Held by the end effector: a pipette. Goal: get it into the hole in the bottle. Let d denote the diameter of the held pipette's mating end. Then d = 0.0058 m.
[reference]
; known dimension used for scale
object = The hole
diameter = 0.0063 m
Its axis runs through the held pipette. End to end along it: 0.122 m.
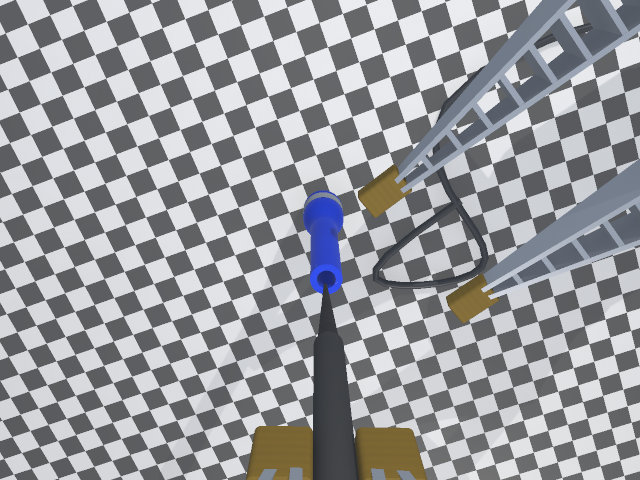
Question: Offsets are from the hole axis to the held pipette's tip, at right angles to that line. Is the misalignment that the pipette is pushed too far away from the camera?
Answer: Yes
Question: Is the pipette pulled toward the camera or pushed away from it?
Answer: pushed
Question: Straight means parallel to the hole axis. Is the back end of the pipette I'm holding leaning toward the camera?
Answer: Yes.
